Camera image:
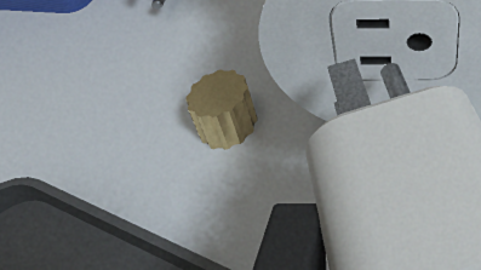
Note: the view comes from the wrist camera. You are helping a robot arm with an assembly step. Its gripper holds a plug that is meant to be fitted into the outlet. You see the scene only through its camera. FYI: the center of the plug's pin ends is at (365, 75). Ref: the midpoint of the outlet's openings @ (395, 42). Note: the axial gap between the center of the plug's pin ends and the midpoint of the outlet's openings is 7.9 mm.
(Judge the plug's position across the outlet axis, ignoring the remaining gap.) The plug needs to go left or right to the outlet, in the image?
Right

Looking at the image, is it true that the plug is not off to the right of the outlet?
Yes

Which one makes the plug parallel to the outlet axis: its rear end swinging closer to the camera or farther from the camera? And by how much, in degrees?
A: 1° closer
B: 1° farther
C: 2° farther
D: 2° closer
C

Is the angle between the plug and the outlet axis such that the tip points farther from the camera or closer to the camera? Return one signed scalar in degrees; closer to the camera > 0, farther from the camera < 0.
-2

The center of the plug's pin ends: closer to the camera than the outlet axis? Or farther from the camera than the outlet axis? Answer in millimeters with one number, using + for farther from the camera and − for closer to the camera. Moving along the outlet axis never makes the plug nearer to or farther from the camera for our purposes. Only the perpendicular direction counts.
3.4

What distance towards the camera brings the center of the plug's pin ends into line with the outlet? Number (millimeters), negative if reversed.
3.4
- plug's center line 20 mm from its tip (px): (391, 148)
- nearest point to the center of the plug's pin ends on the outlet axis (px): (394, 67)
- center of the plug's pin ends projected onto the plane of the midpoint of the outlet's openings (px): (367, 50)
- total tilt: 19°
